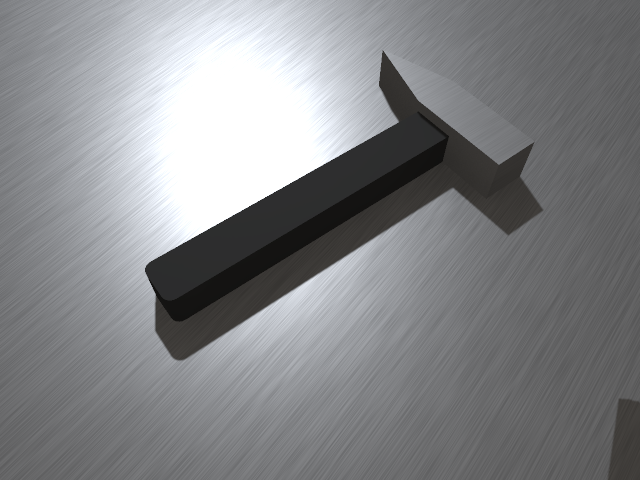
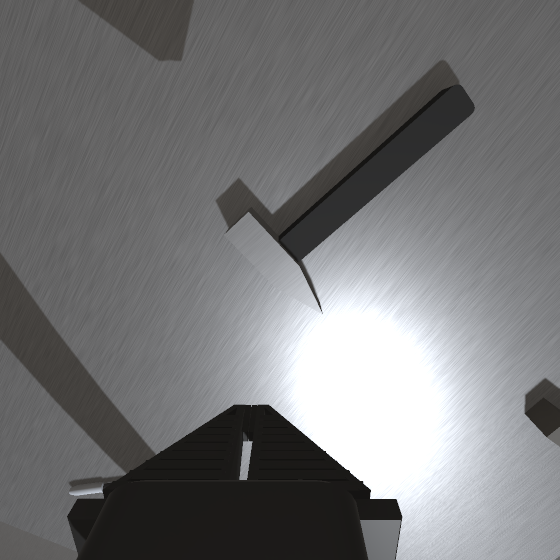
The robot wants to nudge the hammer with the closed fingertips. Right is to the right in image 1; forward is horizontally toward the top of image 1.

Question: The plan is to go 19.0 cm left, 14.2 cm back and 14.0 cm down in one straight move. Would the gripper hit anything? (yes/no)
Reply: no
